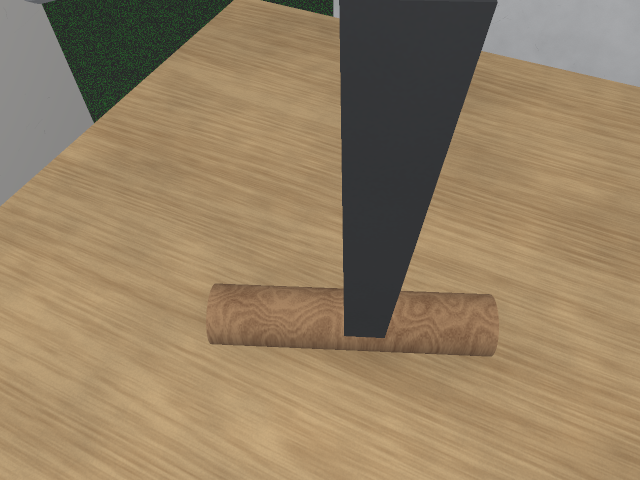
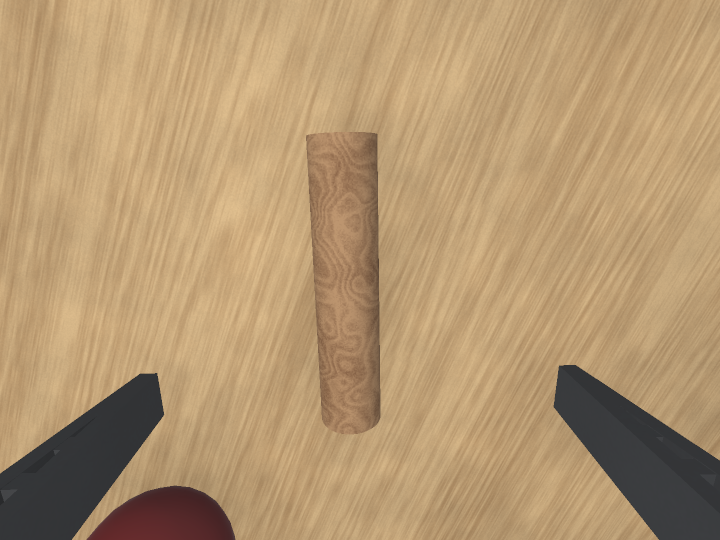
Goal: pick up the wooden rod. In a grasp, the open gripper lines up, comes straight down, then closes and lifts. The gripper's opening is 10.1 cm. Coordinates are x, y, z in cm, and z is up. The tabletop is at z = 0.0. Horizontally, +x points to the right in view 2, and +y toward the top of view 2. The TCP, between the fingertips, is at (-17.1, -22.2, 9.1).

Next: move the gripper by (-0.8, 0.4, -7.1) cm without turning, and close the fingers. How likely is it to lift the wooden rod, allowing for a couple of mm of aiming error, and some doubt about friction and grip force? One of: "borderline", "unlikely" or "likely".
borderline

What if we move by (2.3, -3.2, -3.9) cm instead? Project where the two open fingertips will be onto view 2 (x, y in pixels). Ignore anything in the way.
(284, 410) and (552, 404)

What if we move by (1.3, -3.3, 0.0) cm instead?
(223, 500) and (586, 492)

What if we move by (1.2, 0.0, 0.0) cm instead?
(209, 394) and (604, 386)

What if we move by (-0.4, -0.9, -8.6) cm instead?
(241, 308) and (454, 304)

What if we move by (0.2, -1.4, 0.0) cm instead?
(174, 440) and (556, 432)

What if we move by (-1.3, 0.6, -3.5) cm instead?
(170, 319) and (467, 314)

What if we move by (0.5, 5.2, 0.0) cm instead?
(150, 187) and (606, 179)
